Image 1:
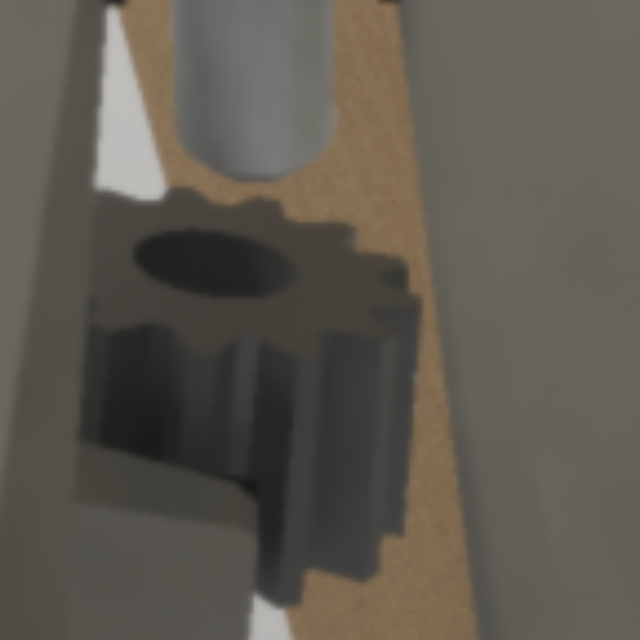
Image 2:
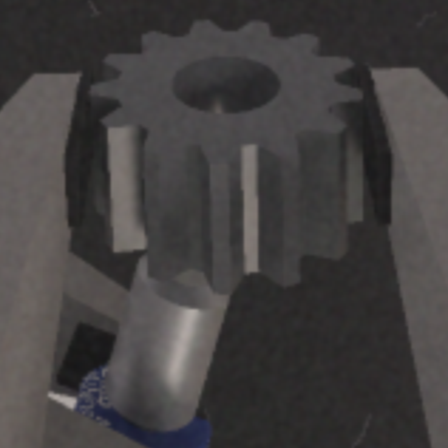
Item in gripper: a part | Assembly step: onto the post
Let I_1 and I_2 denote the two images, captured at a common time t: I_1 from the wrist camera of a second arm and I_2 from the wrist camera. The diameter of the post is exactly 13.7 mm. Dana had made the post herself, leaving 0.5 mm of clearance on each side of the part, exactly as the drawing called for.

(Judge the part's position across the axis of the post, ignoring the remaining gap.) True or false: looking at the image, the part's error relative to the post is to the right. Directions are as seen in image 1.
False
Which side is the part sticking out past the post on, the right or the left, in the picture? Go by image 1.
left
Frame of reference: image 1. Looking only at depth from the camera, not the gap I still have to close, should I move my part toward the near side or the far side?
Toward the near side.
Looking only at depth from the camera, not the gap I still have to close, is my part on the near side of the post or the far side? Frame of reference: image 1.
It's on the far side.
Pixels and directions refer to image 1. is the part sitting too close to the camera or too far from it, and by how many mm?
too far from the camera, 2.3 mm
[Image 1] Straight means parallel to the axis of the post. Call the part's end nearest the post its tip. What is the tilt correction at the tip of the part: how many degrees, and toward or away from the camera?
17° toward the camera
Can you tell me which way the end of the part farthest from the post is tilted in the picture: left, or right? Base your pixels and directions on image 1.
Left
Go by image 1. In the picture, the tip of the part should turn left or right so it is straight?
left
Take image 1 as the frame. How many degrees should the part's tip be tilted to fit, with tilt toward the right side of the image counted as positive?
-7°
